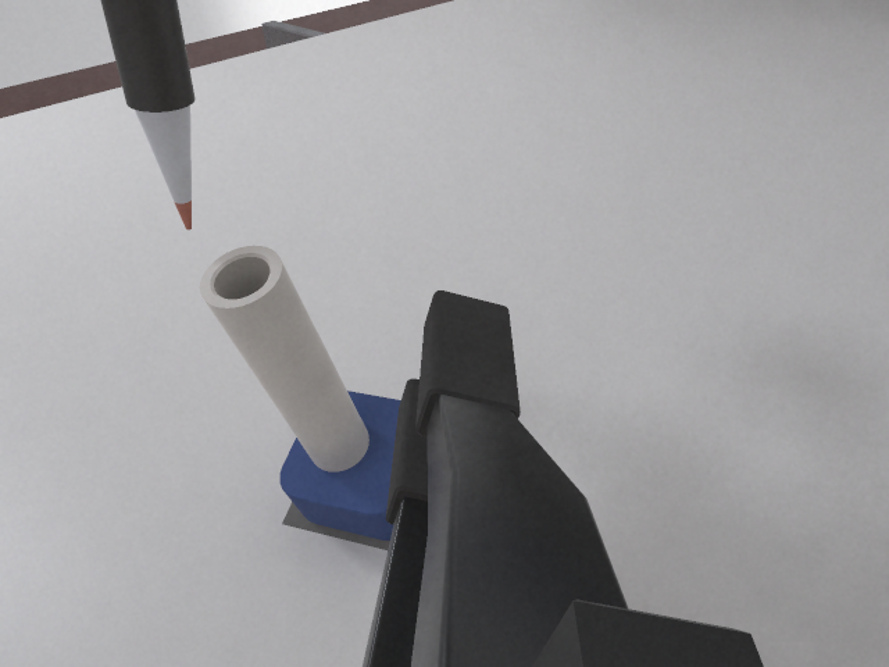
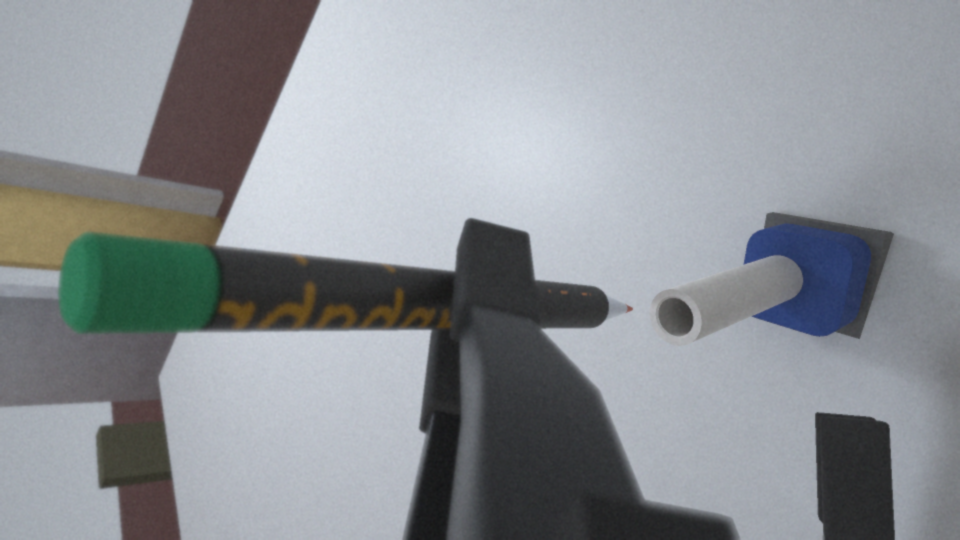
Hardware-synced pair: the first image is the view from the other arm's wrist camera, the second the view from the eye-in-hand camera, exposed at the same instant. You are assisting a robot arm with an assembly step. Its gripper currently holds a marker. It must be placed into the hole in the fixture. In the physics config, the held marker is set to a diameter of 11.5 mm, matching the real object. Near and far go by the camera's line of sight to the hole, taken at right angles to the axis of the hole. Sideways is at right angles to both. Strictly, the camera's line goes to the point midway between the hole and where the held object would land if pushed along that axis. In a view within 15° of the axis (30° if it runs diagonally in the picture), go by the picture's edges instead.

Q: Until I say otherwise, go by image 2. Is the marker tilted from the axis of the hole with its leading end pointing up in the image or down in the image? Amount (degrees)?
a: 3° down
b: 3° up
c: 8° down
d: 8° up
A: c

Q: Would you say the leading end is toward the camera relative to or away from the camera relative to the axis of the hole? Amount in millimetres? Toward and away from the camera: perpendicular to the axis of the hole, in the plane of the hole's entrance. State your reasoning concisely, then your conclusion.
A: Image 2: leading end at [631, 308], hole at [674, 317]
Image 1: leading end at [188, 228], hole at [240, 275]
Let g be the gap along the axis, d the offset away from image 2's camera, and s the offset downward in image 2
s ≈ -6.8 mm
In image 2 it looks 10.6 mm out along the axis: 0.57 g + 0.82 d + 0.03 s = 10.6
In image 1 it looks -4.2 mm across the axis (right is positive): -0.97 d - 0.25 s = -4.2
Solving: g = 10.2 mm, d = 6.1 mm
Final answer: away, 6.1 mm

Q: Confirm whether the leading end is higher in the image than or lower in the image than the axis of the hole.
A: higher

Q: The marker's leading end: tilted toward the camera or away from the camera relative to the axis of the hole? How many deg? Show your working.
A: Leading end at [631, 308]
50 mm back along its center line: [541, 304]
If it were straight, that would be at [511, 348]
The difference has a component of 35.5 px toward the camera
At about 2.7 px/mm, that's 35.5 / 2.7 = 13.1 mm
Its back end leans asin(13.1 / 50) = 15° that way, so its leading end points away from the camera
Final answer: away, 15°

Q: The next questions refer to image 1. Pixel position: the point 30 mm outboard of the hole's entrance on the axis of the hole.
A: [172, 158]

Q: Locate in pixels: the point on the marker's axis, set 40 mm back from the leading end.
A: [143, 17]

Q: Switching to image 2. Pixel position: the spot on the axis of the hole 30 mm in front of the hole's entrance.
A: [613, 340]

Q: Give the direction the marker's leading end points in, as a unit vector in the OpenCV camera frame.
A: [0.63, 0.08, 0.77]

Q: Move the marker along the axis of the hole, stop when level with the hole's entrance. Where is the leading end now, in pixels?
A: [650, 302]

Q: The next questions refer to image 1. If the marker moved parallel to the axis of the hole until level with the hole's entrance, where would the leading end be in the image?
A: [210, 263]
